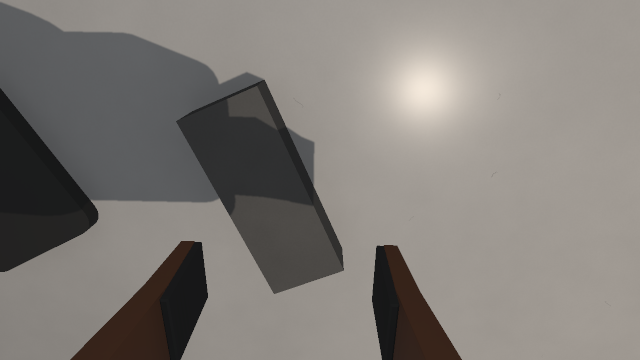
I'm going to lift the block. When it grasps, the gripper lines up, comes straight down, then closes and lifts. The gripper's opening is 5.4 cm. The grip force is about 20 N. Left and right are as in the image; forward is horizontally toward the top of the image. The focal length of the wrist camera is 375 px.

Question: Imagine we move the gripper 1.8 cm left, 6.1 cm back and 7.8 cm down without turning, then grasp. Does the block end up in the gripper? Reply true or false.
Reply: false

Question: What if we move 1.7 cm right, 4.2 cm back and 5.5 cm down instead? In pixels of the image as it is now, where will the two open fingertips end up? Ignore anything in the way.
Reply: [280, 274] and [389, 276]

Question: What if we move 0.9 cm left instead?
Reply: [176, 270] and [345, 273]
